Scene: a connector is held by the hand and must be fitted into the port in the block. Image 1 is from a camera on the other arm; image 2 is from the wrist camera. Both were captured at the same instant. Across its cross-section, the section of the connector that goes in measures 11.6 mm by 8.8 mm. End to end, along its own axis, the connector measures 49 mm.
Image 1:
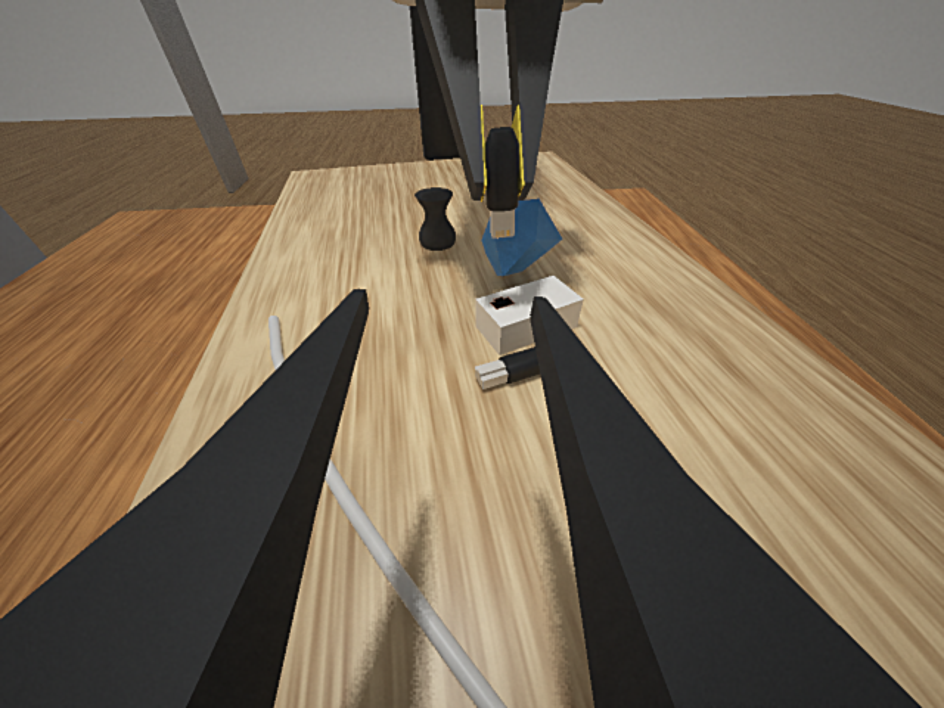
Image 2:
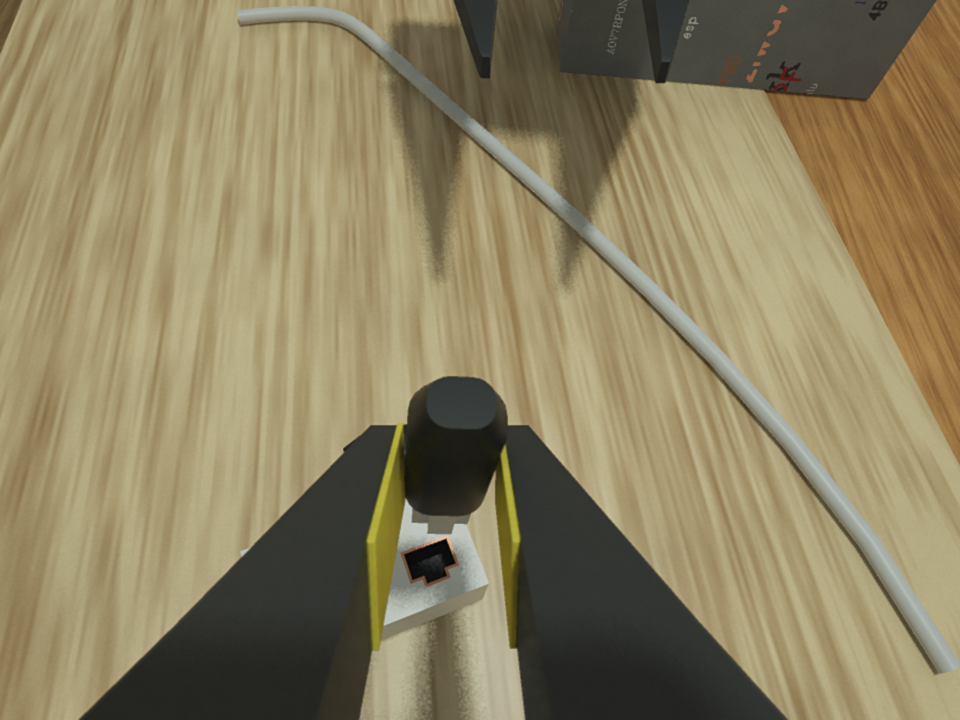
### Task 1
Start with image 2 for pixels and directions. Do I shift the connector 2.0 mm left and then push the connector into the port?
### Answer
No. Swing the connector's top 2.8 degrees left, pivoting on its leading end. Turn it 21.0 degrees counterclockwise, as seen from its top. Then make that move, and guide it straight in.
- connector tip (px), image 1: (502, 234)
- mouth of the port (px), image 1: (502, 303)
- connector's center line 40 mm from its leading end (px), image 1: (501, 151)
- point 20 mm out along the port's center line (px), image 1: (504, 274)
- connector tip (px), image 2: (439, 508)
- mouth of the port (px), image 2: (429, 558)
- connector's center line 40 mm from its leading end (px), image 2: (456, 427)
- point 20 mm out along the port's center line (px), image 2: (429, 538)
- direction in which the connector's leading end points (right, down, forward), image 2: [-0.12, 0.52, 0.85]
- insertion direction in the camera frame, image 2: [-0.07, 0.51, 0.86]
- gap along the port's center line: 44.1 mm
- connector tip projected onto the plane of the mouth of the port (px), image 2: (437, 559)
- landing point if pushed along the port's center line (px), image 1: (499, 303)
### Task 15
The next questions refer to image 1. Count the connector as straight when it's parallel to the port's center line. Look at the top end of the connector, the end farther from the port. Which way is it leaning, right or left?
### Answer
Left
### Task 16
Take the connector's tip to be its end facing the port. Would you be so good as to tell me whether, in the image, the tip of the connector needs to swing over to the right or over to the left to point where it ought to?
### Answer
It needs to swing 2.7° over to the left.
